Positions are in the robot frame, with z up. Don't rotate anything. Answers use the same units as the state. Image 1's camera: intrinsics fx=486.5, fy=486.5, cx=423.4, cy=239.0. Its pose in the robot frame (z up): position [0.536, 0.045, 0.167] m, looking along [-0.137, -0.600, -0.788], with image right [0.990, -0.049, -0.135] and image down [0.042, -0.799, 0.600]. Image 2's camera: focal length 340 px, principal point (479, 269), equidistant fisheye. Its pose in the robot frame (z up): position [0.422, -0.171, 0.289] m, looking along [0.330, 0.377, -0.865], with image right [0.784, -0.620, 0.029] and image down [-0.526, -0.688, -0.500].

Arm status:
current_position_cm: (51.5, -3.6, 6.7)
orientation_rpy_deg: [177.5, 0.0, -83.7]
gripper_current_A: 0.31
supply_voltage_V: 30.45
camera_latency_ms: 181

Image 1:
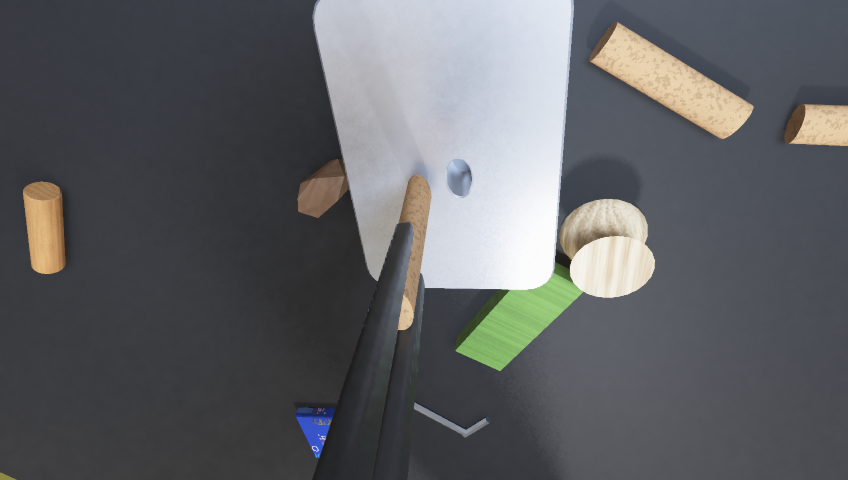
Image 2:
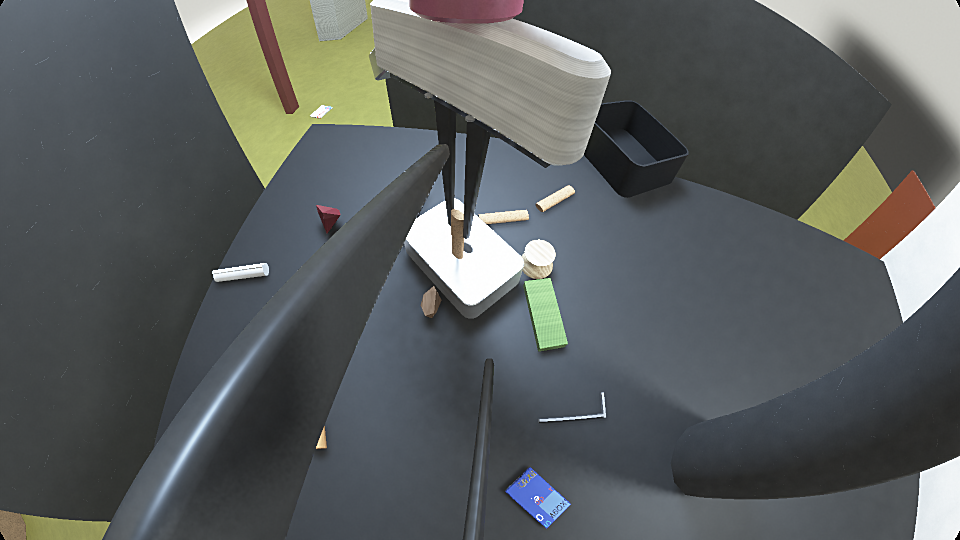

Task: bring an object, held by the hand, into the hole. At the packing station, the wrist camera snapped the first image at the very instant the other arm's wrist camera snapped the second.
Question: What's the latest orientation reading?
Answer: [177.5, 0.0, -83.7]
